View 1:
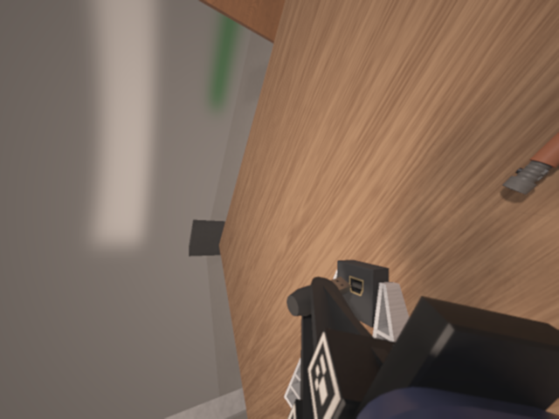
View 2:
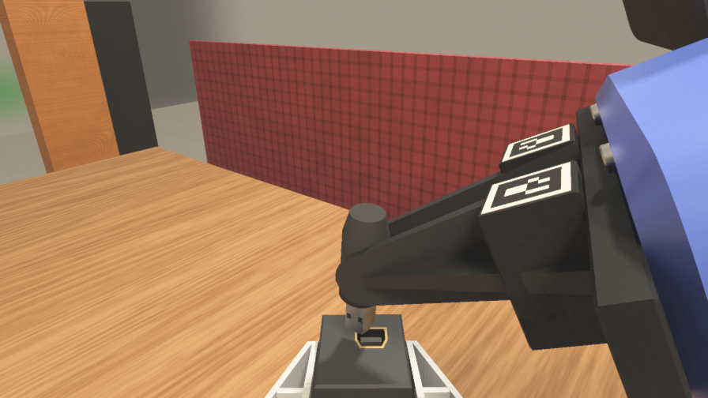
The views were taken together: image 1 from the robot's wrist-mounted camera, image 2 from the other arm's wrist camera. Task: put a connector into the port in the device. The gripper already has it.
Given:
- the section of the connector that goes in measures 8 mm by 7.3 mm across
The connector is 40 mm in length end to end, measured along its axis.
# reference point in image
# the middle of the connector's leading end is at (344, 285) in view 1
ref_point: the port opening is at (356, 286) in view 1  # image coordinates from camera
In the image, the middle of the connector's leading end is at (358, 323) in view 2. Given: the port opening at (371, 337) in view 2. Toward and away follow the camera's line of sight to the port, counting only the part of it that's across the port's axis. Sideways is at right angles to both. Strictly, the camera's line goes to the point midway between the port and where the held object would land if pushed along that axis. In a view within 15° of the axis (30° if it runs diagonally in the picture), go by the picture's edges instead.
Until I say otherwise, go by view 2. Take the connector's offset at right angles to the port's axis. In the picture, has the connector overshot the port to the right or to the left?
It has overshot to the left.
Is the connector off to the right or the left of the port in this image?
The left
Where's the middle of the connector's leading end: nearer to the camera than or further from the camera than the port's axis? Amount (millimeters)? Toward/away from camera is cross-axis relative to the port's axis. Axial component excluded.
1 mm nearer
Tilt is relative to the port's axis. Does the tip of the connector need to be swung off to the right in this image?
Yes.
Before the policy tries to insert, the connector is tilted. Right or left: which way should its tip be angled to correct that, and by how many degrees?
Right, 4.2 degrees
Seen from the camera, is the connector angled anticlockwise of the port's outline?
No
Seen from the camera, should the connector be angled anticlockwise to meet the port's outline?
Yes
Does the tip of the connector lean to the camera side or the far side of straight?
It leans to the far side, by 6.4°.
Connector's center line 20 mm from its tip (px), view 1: (320, 294)
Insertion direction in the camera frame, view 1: [0.87, 0.09, 0.49]
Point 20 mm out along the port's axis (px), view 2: (371, 282)
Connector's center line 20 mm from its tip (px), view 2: (362, 272)
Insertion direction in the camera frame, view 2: [0.01, 0.92, 0.39]
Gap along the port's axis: 6 mm
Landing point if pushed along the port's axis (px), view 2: (358, 338)
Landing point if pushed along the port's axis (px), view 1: (350, 284)
